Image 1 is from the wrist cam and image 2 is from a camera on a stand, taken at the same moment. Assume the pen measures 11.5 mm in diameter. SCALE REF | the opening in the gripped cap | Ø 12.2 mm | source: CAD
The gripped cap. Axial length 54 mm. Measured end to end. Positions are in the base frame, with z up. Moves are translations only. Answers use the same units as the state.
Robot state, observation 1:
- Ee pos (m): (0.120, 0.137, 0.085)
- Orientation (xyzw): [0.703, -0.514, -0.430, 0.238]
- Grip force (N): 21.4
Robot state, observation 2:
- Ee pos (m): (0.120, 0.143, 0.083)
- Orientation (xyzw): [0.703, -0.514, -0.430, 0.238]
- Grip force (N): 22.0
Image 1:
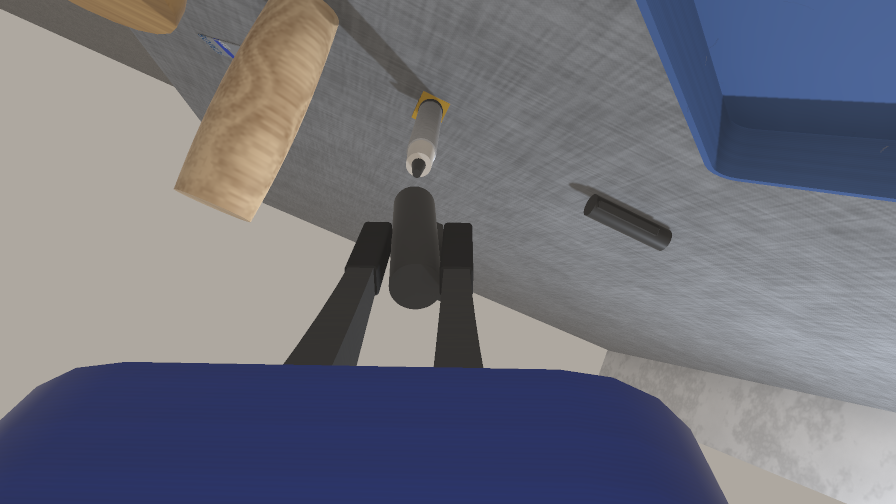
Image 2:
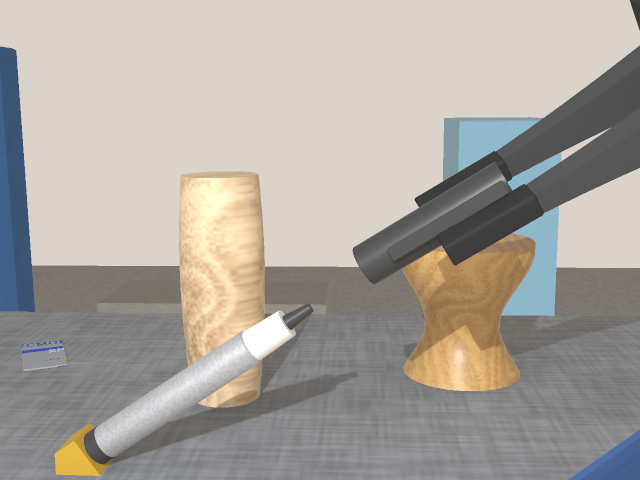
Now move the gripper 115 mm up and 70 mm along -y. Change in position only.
(0.000, -0.070, 0.115)
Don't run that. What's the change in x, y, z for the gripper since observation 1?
(0.000, 0.006, -0.002)
